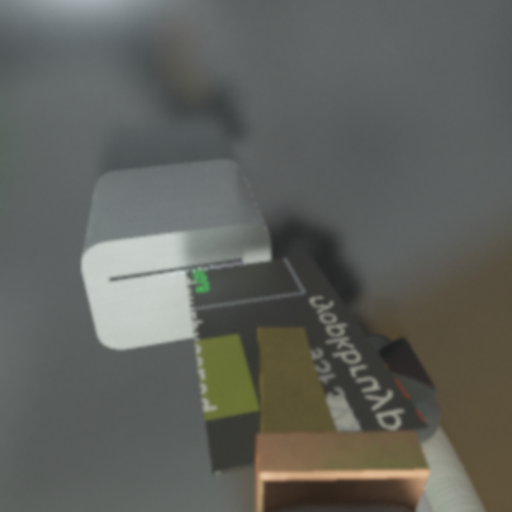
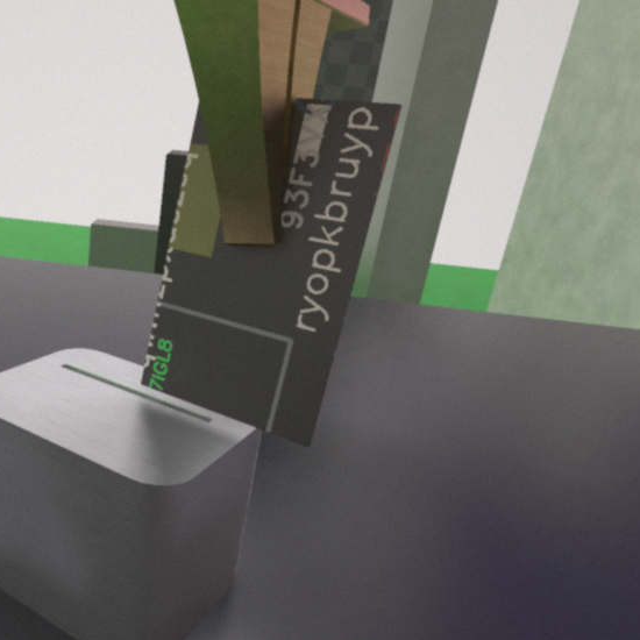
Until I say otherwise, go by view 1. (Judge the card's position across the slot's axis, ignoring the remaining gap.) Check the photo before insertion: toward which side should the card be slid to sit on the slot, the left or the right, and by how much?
The left, 29.7 mm
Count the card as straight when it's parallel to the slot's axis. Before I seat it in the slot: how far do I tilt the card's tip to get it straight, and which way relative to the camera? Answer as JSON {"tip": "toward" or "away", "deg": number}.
{"tip": "toward", "deg": 10.4}
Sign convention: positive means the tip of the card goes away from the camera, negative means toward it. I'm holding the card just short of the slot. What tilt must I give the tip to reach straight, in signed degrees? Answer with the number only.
-10.4
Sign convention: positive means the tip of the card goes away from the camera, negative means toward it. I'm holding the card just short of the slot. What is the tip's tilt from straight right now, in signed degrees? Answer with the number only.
10.4
